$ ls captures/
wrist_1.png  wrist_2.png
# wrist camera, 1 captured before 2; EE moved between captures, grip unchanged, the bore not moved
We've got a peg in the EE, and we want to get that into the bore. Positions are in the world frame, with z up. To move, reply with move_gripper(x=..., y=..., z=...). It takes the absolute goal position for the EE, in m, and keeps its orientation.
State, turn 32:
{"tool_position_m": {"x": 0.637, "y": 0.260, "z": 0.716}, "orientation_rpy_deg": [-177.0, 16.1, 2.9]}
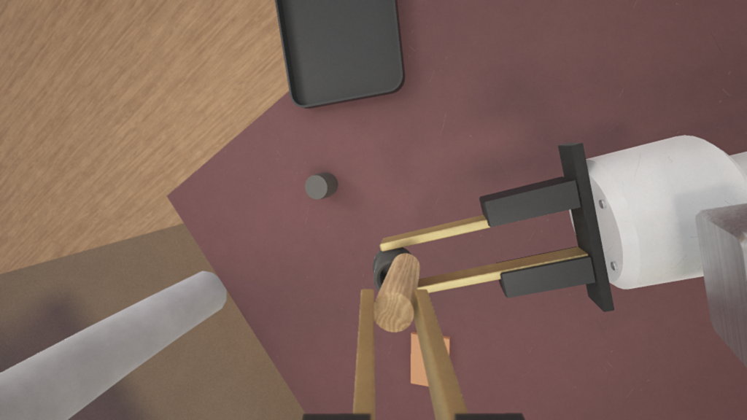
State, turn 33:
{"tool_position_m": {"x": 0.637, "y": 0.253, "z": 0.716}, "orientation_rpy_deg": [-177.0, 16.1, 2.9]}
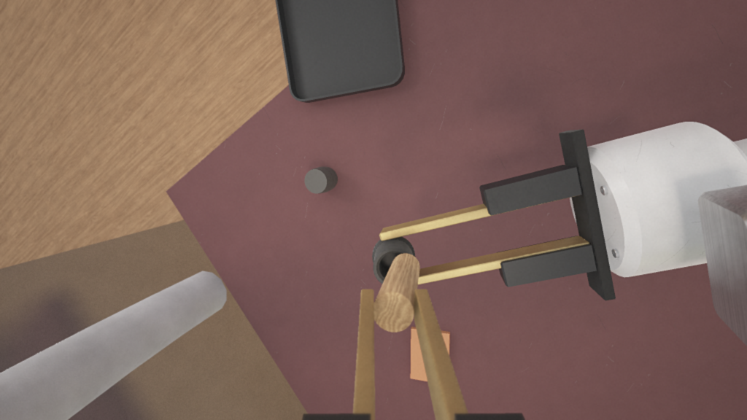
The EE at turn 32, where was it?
{"x": 0.637, "y": 0.260, "z": 0.716}
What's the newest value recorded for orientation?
[-177.0, 16.1, 2.9]
